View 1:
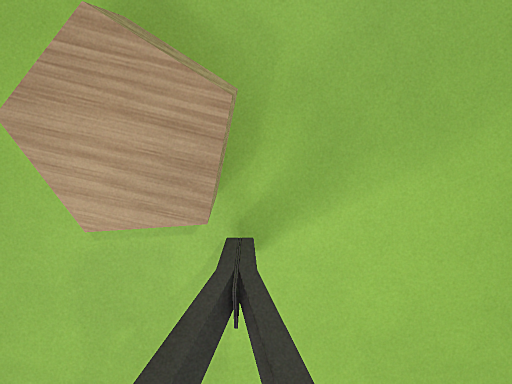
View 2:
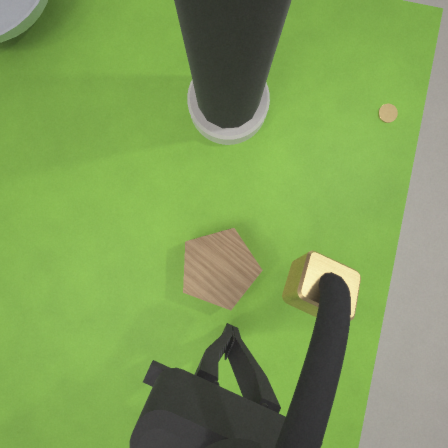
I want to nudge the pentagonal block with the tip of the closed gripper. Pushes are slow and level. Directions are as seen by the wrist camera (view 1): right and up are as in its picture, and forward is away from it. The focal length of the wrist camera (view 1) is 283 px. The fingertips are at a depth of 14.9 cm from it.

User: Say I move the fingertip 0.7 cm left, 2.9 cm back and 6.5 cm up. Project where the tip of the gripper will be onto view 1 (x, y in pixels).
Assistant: (221, 115)

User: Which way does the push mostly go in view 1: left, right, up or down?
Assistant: up

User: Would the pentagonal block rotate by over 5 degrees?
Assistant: Yes.

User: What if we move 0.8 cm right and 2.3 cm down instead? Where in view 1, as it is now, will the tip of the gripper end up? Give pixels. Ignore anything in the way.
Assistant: (256, 298)

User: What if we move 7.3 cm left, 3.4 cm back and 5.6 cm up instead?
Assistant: (55, 135)

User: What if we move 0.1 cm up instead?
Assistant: (240, 251)

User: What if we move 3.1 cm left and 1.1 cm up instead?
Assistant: (180, 233)
